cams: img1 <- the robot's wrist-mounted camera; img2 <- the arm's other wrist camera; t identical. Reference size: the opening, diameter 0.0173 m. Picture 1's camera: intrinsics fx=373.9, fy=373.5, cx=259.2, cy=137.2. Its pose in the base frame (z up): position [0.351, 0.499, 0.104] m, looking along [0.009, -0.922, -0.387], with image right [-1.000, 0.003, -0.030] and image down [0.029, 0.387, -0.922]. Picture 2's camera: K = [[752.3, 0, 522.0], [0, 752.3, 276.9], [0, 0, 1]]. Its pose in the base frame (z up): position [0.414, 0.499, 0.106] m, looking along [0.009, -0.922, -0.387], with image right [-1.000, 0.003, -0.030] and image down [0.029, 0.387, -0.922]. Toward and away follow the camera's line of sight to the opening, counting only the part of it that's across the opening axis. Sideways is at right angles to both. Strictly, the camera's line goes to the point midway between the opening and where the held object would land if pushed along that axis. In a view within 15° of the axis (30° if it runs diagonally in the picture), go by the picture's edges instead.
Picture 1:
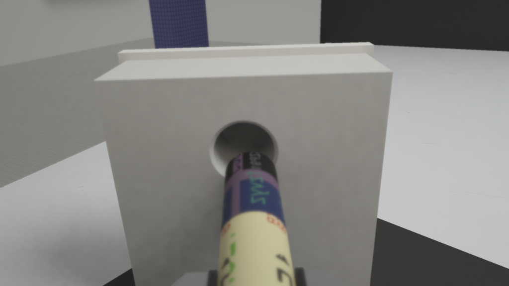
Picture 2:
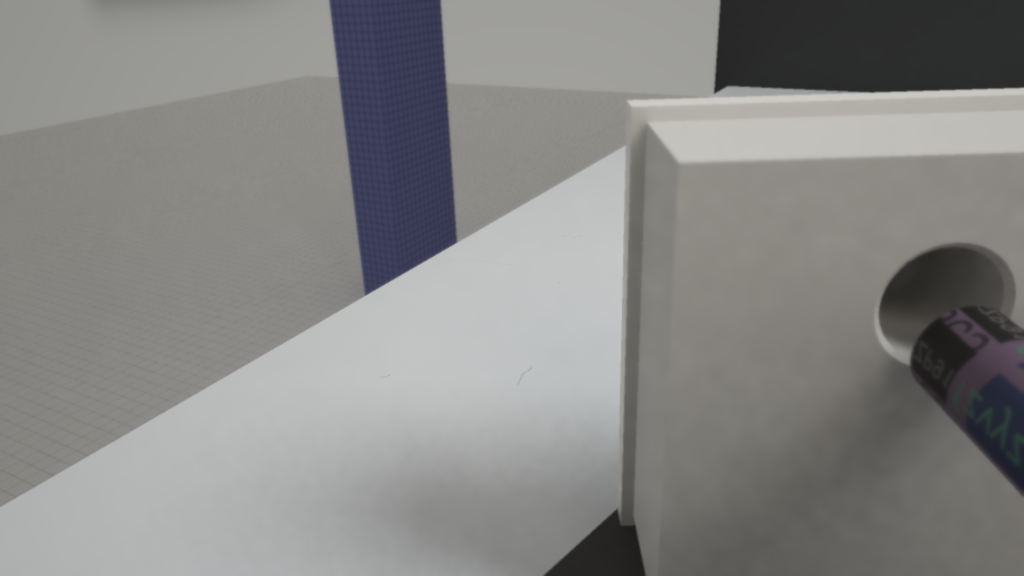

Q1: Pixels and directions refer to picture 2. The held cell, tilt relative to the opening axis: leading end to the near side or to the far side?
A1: Near side
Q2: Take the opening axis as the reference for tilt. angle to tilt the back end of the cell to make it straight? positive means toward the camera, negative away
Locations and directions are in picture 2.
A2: +4°
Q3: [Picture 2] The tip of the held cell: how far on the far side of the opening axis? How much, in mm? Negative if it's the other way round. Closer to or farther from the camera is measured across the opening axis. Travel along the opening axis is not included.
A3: 5
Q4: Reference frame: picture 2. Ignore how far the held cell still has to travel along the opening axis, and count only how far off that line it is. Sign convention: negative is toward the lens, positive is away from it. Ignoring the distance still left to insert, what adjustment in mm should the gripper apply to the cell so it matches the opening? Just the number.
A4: -5
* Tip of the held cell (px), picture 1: (250, 173)
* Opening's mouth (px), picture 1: (244, 152)
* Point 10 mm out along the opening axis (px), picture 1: (242, 169)
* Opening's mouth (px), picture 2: (944, 307)
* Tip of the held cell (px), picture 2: (960, 349)
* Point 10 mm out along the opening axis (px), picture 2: (985, 341)
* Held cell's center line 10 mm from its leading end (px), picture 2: (1005, 391)
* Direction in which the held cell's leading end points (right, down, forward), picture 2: [-0.05, -0.43, 0.90]
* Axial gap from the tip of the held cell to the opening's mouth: 3 mm
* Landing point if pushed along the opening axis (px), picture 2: (950, 340)
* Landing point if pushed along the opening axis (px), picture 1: (251, 169)
